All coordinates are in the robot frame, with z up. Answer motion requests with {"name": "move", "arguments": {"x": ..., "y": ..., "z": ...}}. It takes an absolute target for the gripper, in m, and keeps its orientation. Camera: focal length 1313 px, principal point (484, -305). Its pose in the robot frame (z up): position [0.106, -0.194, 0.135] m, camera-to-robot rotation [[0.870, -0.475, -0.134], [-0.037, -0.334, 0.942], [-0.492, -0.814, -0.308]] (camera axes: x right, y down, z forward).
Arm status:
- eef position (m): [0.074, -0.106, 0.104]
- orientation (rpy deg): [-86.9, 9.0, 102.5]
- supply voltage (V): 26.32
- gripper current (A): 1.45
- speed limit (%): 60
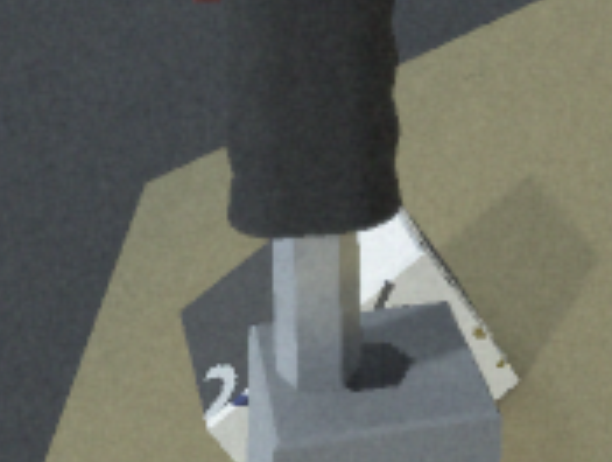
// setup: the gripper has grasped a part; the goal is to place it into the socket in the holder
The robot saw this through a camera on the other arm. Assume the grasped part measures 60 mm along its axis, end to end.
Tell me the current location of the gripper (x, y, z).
[0.074, -0.106, 0.104]
